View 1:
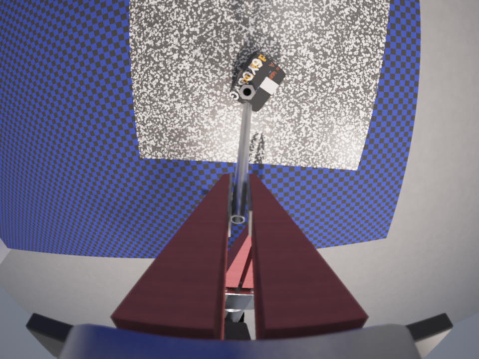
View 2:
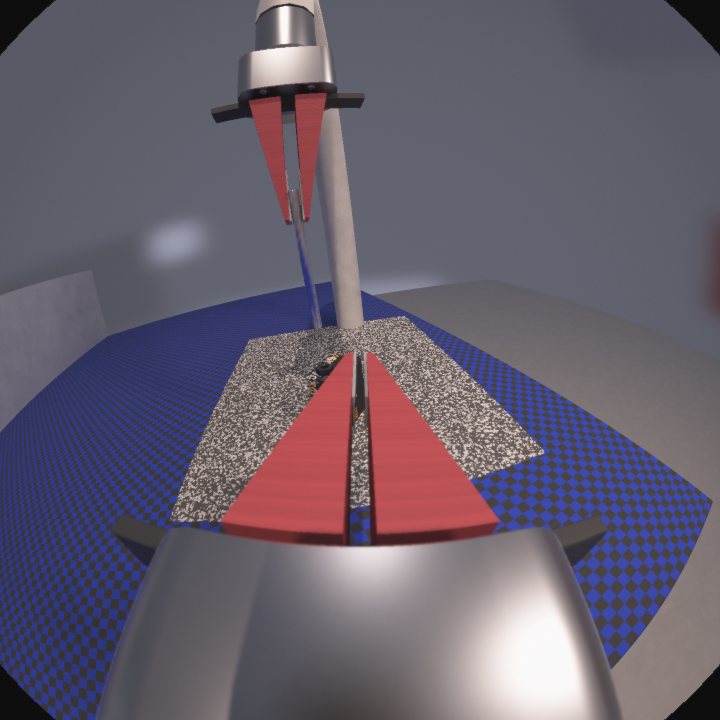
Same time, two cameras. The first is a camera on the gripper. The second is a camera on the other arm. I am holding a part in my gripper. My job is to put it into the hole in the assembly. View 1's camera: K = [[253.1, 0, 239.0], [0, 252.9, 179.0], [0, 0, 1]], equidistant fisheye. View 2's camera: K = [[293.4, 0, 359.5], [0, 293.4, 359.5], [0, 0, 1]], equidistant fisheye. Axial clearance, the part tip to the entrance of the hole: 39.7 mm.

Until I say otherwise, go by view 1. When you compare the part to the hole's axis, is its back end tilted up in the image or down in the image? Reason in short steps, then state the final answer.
Tip at (247, 106)
50 mm back along its center line: (244, 142)
If it were straight, that would be at (247, 126)
The difference has a component of 16.6 px down in the image
At about 1.41 px/mm, that's 16.6 / 1.41 = 11.8 mm
Its back end leans asin(11.8 / 50) = 14° that way, so its tip points up in the image
=> down
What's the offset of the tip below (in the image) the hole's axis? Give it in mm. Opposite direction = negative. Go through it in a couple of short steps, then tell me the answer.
Tip at (247, 106), hole at (247, 91)
Gap along the axis ≈ 39.7 mm
Pushed straight in, it lands at (247, 95)
Its miss has a component of 3.8 px down in the image
Scale that way ≈ 0.99 px/mm
Offset = 3.8 / 0.99 = 3.8 mm
=> 3.8
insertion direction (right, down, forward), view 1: [0.02, -0.53, 0.85]
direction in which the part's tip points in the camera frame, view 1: [0.07, -0.71, 0.70]
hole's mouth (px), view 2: (324, 366)
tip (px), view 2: (317, 326)
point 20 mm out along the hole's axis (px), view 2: (320, 346)
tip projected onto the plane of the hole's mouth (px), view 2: (324, 368)
